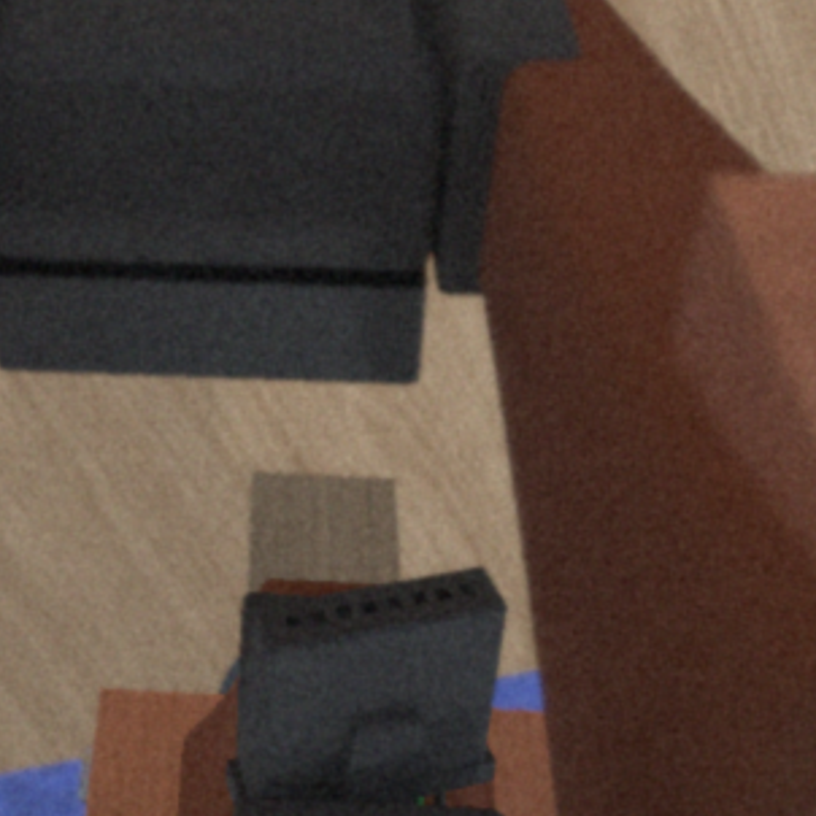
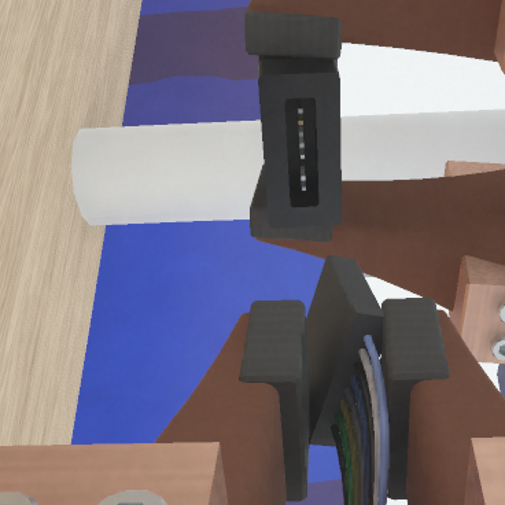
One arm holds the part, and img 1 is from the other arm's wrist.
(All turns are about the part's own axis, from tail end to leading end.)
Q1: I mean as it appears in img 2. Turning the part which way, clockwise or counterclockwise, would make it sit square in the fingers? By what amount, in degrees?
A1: Counterclockwise, 18°
